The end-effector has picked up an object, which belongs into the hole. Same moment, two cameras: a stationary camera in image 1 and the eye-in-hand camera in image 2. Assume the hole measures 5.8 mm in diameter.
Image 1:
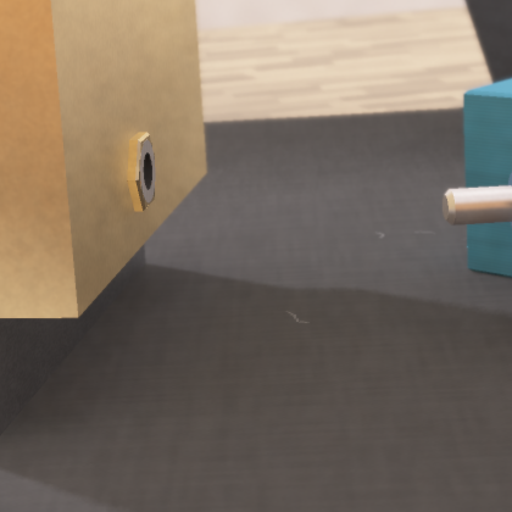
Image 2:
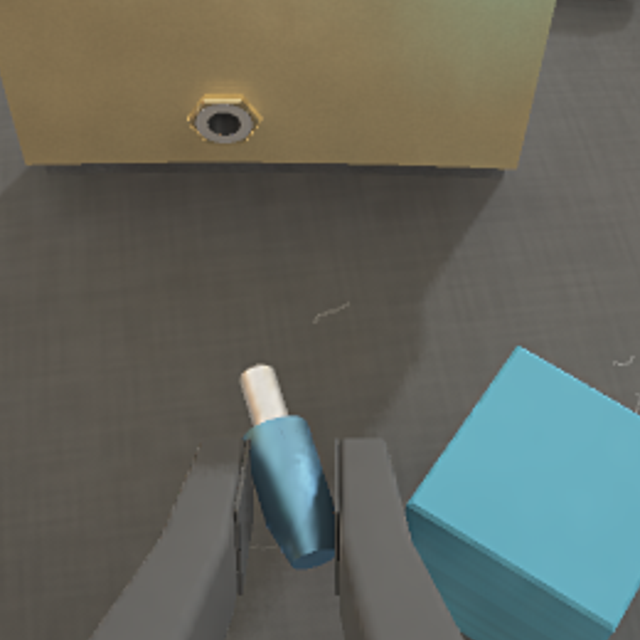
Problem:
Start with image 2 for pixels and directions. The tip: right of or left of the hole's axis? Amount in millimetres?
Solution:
Right, 8 mm
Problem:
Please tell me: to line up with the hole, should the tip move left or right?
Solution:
Left
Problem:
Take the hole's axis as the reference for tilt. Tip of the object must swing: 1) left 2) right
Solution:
2
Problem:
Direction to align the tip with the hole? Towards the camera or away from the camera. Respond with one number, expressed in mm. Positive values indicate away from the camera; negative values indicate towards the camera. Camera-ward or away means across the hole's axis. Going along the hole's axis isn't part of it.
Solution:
-8
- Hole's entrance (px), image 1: (147, 171)
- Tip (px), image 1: (445, 207)
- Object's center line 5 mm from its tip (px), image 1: (477, 205)
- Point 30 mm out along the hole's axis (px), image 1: (345, 166)
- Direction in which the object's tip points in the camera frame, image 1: [-0.99, 0.06, -0.08]
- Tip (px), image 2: (255, 371)
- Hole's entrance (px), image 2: (224, 123)
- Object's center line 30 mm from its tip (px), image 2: (311, 550)
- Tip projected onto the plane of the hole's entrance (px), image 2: (266, 156)
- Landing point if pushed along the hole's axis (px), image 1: (161, 212)
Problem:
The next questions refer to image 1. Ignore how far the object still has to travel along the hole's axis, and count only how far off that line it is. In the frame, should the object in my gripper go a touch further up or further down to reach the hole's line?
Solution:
up
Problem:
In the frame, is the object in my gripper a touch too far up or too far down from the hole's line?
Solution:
down
